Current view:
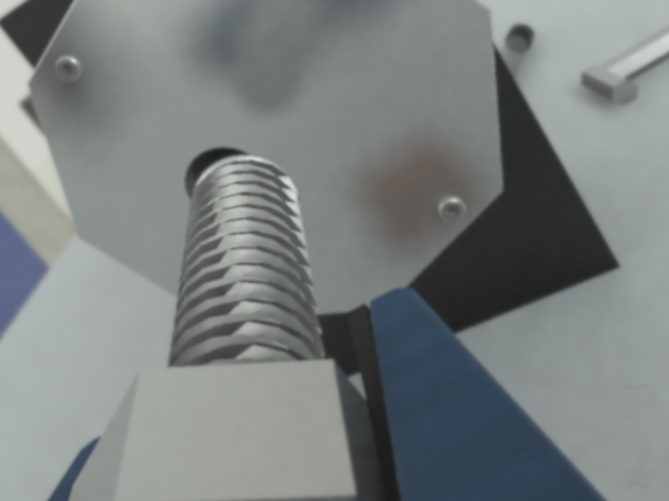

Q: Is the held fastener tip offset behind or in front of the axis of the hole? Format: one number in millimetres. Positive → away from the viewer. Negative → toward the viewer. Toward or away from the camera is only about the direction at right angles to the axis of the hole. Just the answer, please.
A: -12.9
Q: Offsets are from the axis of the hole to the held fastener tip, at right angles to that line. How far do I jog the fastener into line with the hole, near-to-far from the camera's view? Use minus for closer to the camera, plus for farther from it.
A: +12.9 mm
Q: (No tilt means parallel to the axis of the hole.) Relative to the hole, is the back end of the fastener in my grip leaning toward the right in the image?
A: Yes
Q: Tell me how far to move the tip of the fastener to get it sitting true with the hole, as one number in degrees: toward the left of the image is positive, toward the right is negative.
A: -6°
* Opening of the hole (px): (226, 184)
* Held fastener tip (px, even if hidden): (245, 199)
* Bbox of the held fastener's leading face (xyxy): [196, 156, 294, 239]
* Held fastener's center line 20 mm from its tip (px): (245, 302)
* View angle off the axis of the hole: 33°
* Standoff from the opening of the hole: 22.9 mm
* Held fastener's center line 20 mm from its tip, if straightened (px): (228, 298)
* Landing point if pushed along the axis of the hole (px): (257, 129)
